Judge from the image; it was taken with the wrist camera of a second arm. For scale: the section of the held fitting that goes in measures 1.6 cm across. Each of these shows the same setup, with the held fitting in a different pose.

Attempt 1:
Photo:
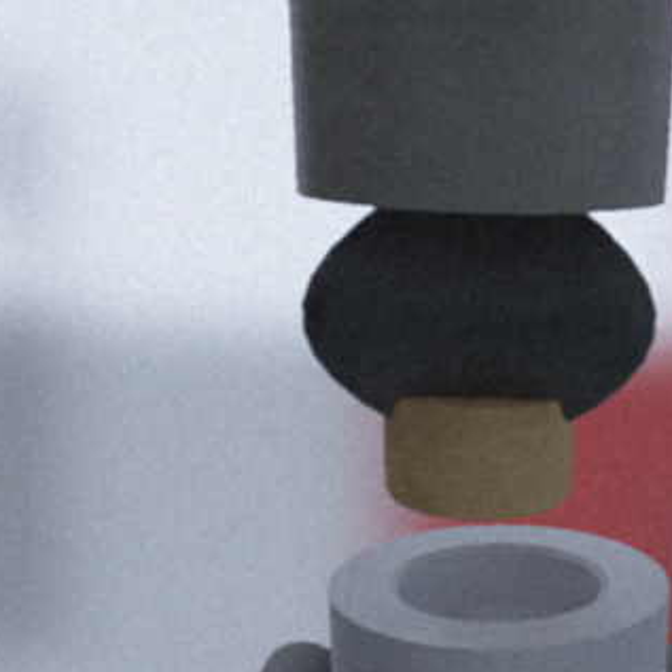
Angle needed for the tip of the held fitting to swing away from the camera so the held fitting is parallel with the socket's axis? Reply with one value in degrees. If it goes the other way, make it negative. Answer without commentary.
-1
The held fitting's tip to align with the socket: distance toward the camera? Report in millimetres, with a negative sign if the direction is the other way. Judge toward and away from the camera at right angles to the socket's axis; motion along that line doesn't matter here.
-0.1
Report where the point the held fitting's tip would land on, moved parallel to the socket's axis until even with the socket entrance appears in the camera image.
[479, 579]
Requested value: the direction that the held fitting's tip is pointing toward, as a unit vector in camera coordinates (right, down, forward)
[-0.03, 0.93, 0.38]
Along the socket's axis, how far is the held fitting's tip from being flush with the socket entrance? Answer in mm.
8.2 mm

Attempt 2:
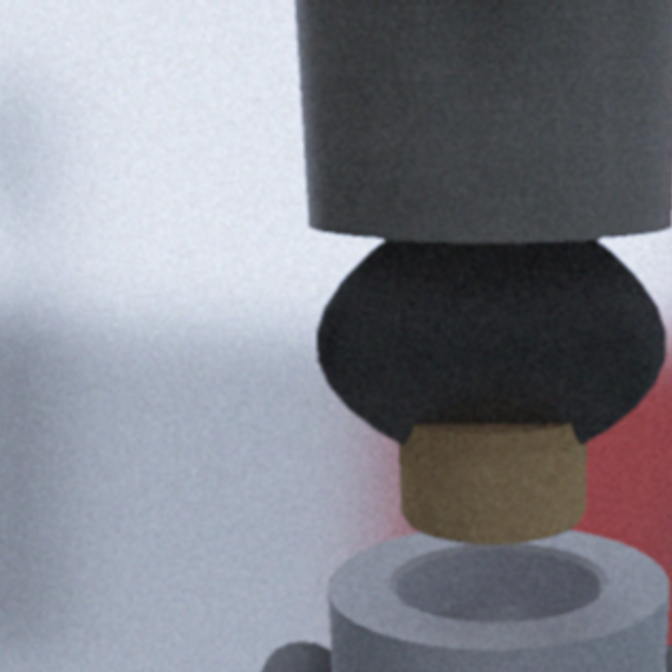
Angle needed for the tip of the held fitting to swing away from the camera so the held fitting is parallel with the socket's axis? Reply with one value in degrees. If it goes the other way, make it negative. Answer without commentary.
0
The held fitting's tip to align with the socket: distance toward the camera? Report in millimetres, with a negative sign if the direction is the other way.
0.0
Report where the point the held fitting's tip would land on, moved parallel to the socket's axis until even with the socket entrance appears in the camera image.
[493, 579]
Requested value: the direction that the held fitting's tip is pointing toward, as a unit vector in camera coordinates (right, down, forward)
[0.00, 0.93, 0.36]
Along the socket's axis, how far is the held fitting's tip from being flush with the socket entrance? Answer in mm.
6.0 mm

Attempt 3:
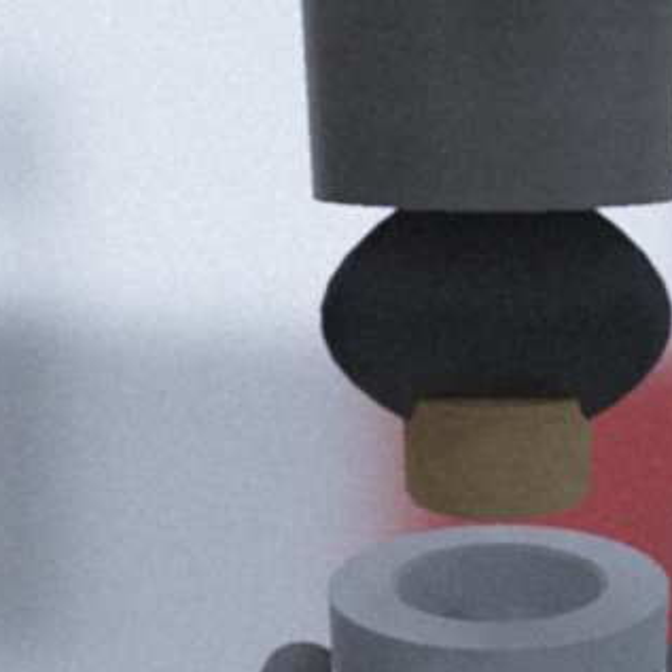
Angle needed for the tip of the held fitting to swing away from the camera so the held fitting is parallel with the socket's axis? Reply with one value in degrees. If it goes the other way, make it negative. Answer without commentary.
0
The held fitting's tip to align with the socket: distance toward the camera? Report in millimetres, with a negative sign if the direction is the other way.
0.0
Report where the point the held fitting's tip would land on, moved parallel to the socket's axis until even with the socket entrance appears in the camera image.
[498, 579]
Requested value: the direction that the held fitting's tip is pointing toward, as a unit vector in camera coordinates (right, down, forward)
[0.00, 0.93, 0.36]
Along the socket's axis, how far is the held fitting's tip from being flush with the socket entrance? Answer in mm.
8.0 mm

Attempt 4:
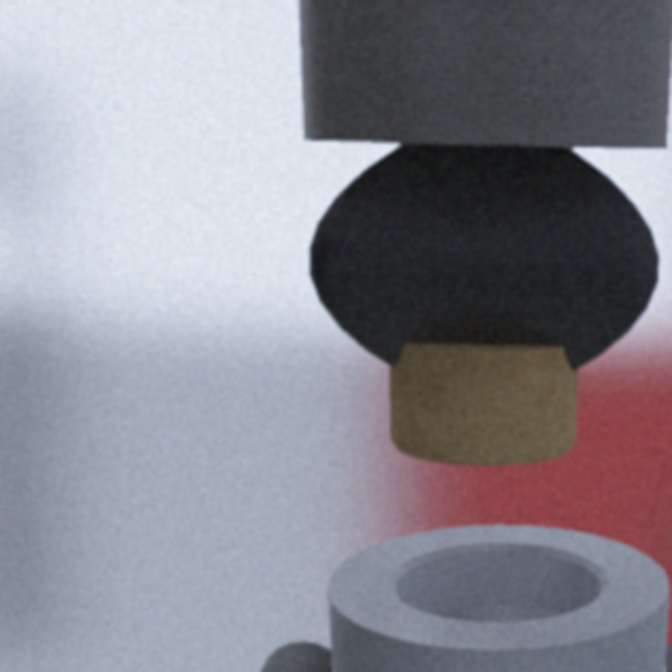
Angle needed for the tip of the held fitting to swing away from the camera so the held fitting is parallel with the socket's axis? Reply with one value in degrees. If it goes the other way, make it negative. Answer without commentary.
2
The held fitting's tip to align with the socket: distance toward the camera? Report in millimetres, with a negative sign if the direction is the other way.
1.6
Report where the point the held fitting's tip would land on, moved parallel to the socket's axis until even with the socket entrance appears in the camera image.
[484, 572]
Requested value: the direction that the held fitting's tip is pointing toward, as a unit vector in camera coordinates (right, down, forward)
[-0.02, 0.94, 0.33]
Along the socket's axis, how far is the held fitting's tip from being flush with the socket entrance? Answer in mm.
11.8 mm

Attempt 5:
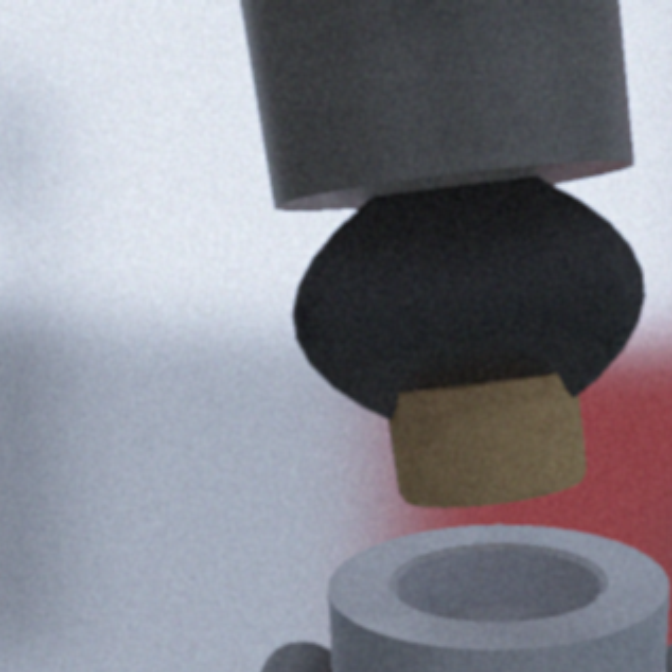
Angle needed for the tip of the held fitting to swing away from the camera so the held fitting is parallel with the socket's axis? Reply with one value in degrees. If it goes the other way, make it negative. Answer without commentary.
7
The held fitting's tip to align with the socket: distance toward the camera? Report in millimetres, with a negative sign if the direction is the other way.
-1.7
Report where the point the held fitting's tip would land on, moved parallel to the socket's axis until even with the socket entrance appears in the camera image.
[494, 586]
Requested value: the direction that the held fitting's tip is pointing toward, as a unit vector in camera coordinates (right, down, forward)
[0.12, 0.96, 0.25]
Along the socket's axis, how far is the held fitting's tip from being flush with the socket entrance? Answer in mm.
9.0 mm

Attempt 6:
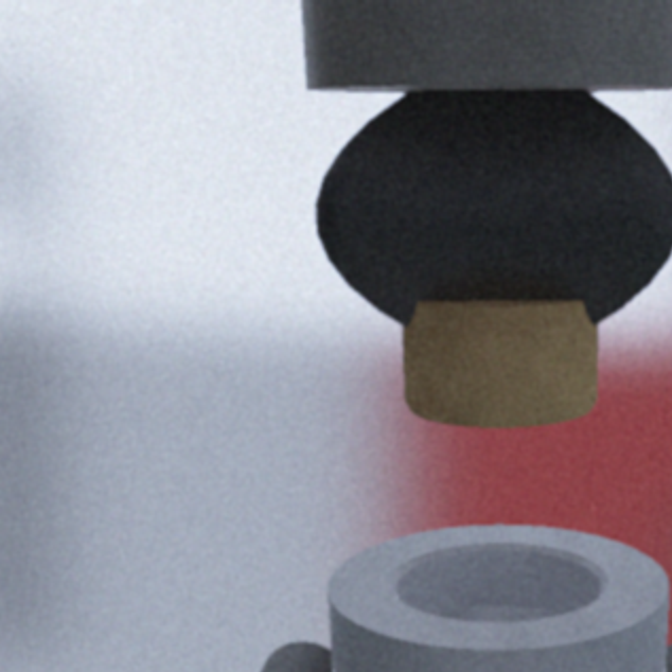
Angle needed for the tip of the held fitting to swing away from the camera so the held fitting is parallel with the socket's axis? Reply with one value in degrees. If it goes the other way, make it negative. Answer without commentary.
0
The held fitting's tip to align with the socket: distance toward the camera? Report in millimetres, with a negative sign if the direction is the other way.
-1.0
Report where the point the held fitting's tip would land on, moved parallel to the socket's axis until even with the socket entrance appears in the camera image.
[502, 583]
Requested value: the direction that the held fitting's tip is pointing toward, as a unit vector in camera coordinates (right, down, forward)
[0.00, 0.93, 0.36]
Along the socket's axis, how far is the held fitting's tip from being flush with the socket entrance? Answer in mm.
15.8 mm

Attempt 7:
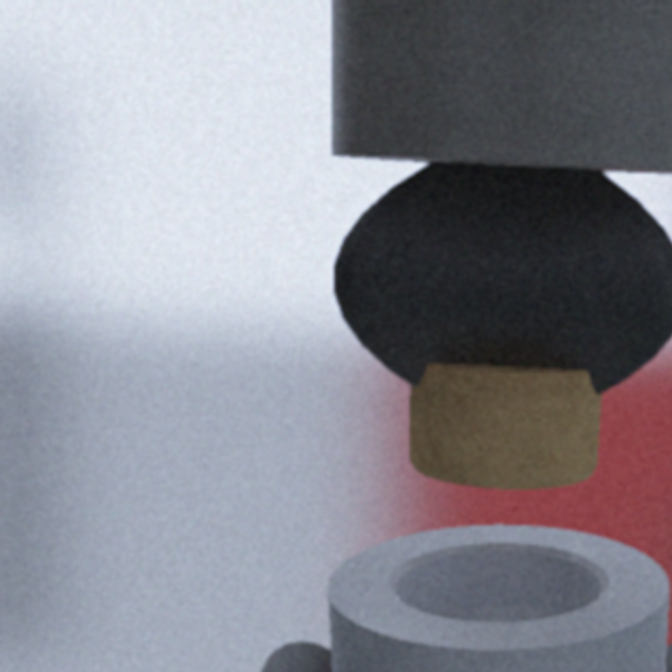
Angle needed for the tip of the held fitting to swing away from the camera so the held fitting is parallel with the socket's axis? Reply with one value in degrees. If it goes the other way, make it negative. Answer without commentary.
3
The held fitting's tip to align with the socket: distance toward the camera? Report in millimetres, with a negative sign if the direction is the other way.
-0.6
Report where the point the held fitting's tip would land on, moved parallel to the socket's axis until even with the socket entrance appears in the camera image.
[503, 581]
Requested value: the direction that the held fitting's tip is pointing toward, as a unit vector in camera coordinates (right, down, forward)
[-0.05, 0.95, 0.31]
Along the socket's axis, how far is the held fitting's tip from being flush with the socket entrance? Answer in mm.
10.4 mm
